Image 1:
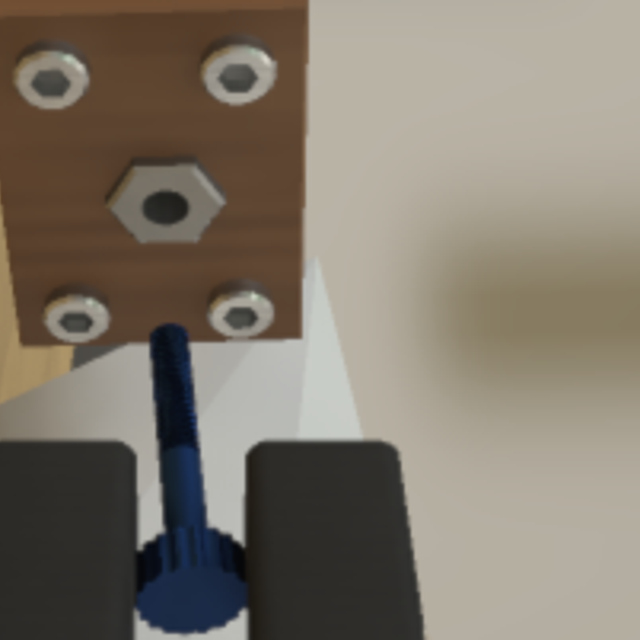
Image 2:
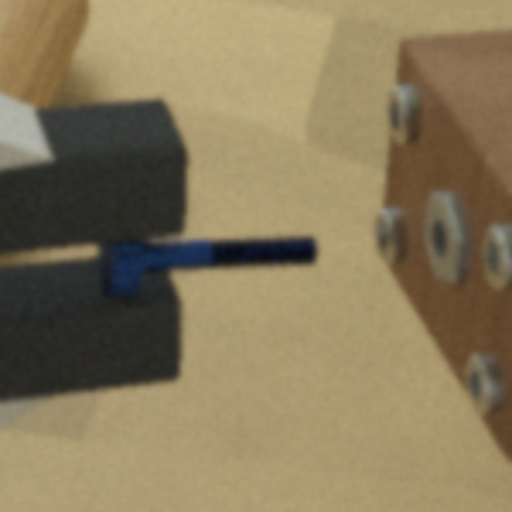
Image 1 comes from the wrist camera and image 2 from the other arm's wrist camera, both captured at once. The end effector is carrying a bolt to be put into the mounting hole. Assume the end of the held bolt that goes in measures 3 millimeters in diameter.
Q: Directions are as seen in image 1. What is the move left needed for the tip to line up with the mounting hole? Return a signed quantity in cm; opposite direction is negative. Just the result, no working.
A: +0.03
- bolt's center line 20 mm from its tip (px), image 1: (192, 595)
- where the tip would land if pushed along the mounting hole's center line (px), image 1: (169, 207)
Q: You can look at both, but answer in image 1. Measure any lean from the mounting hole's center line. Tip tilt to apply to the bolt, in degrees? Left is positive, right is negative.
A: -4°
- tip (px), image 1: (168, 335)
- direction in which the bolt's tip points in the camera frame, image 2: [0.95, -0.07, 0.29]
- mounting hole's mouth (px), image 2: (439, 238)
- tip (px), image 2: (313, 250)
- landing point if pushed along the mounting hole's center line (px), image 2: (439, 236)
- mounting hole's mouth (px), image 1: (165, 208)
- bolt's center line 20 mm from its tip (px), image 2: (109, 258)
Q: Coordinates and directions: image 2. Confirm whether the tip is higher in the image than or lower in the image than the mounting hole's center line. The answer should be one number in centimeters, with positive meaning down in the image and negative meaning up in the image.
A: -0.03
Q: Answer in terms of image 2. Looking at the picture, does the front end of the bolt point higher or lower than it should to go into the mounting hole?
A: lower
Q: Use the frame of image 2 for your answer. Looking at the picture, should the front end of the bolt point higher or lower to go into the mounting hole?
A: higher
